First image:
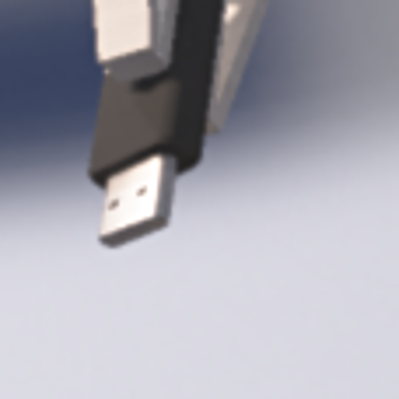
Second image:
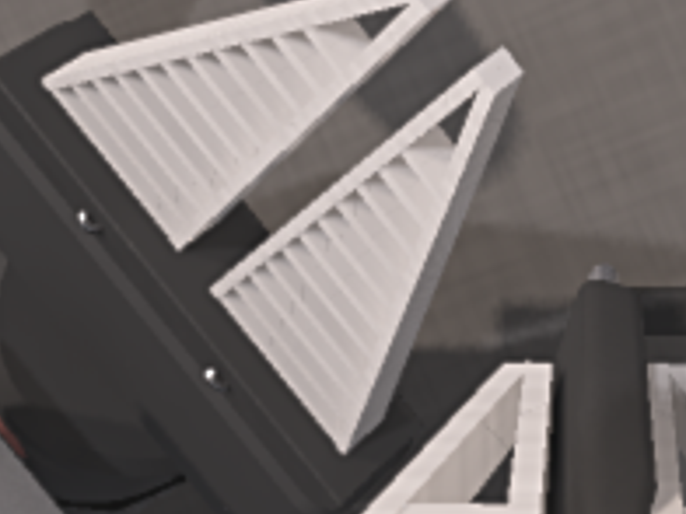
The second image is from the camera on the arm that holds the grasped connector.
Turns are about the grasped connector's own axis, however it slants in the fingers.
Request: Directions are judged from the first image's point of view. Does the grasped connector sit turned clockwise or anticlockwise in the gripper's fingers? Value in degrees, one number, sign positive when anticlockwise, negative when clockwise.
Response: 16.6
